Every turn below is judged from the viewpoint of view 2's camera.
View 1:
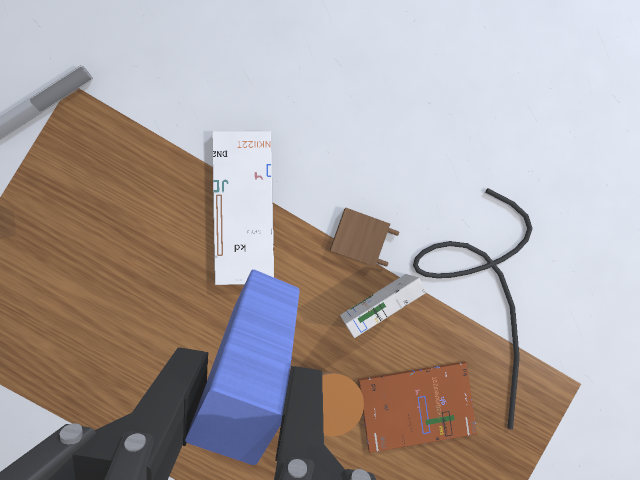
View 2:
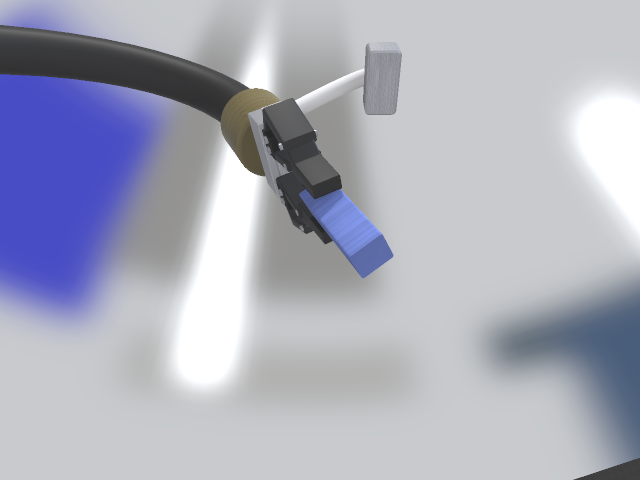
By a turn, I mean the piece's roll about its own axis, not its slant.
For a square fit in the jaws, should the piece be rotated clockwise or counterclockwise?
clockwise
